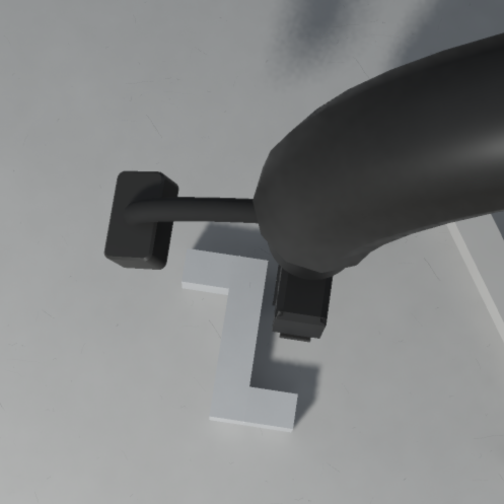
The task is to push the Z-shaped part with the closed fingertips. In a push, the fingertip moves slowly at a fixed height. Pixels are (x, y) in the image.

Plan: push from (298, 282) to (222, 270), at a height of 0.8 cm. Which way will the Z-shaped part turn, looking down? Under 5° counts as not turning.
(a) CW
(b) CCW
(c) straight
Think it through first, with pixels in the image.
In the image, it goes mostly left.
The center of mass is at (238, 340).
The push's line passes above the center of mass.
Pushing left, above the center of mass, turns it counterclockwise.
Answer: b
